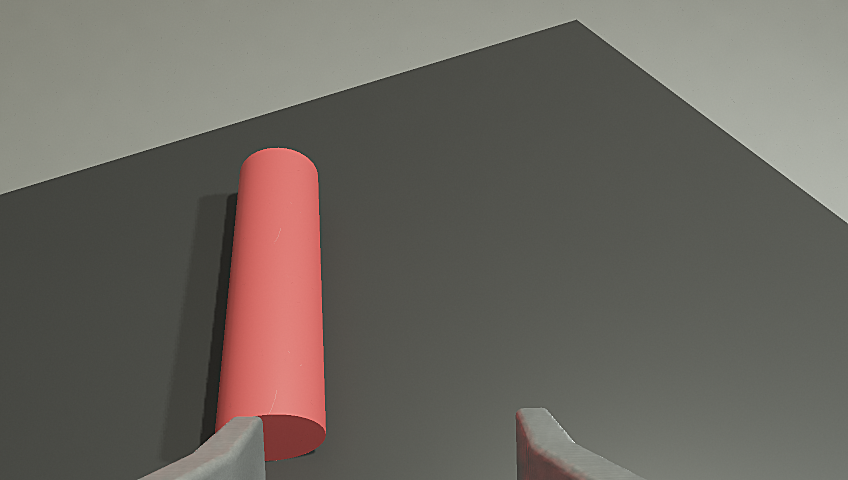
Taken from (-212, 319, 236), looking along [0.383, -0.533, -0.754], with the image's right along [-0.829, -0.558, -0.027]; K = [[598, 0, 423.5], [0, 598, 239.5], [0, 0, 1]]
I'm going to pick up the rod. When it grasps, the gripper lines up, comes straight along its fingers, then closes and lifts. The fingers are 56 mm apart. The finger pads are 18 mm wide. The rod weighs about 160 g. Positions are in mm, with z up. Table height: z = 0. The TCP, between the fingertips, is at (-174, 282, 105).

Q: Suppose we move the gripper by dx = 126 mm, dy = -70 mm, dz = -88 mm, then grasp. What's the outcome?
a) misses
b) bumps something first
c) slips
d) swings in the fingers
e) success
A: e

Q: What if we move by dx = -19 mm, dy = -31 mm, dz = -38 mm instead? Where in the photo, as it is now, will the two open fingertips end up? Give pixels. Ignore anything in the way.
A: (417, 453) and (614, 447)

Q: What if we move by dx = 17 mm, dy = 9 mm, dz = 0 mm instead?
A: (181, 446) and (429, 438)
